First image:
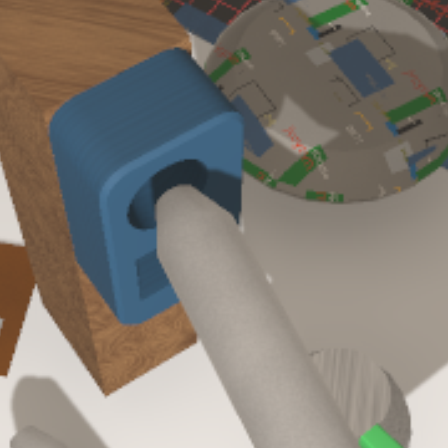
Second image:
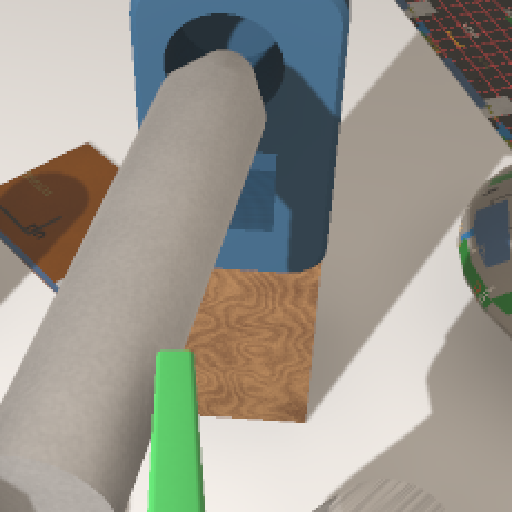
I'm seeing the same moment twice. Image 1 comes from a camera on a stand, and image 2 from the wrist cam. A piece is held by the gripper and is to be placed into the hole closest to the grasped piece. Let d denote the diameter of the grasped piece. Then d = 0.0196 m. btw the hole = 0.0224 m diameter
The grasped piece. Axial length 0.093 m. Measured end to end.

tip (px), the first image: [175, 199]
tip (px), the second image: [227, 73]

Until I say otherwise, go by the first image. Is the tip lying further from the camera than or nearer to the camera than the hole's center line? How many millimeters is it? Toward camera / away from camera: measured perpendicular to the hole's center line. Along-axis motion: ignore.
further, 0.4 mm
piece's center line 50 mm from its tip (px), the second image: [146, 261]
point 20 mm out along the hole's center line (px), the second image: [213, 133]
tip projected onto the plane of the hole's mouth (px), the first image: [171, 193]

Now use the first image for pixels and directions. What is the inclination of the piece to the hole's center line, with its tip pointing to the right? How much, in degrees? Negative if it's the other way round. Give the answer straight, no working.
+9

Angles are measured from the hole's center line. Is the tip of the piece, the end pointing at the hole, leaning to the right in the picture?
Yes
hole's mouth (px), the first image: [168, 195]
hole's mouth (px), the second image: [223, 67]
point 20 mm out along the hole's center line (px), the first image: [215, 256]
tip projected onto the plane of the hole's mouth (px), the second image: [228, 67]
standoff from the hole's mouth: 1.9 mm

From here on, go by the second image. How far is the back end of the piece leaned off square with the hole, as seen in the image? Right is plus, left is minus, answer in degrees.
-9°

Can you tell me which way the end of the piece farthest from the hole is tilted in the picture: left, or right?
Left
